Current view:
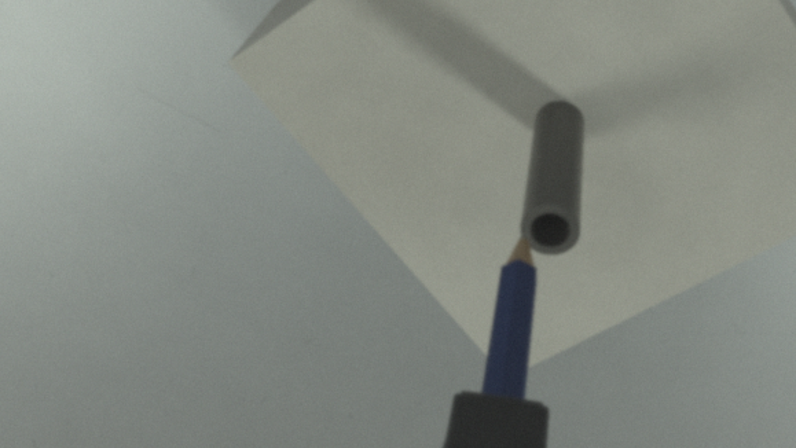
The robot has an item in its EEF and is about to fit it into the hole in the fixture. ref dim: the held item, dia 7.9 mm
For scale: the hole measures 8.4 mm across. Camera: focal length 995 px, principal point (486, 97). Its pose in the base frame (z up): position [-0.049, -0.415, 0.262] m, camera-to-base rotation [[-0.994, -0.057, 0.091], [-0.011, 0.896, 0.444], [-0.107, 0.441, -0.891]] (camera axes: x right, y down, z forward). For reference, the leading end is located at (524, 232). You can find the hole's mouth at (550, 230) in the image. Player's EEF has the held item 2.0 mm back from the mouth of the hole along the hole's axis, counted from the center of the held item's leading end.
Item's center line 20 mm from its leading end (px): (516, 292)
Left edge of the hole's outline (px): (530, 227)
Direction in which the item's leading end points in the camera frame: [0.11, -0.44, 0.89]
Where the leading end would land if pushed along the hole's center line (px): (525, 227)

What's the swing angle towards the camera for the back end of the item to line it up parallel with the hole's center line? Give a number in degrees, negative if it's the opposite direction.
0

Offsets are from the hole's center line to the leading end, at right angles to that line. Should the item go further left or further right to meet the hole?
right

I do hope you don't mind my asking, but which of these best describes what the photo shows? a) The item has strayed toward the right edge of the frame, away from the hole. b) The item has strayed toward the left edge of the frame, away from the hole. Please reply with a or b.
b

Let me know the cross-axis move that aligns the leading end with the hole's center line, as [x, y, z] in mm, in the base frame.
[-5.2, 0.2, 0.0]

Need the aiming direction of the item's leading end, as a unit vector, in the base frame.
[0.00, 0.00, -1.00]

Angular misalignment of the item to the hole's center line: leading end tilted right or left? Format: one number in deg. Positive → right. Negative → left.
0

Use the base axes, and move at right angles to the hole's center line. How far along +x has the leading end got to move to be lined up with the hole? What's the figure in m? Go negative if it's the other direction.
-0.0052
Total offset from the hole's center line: 0.0052 m
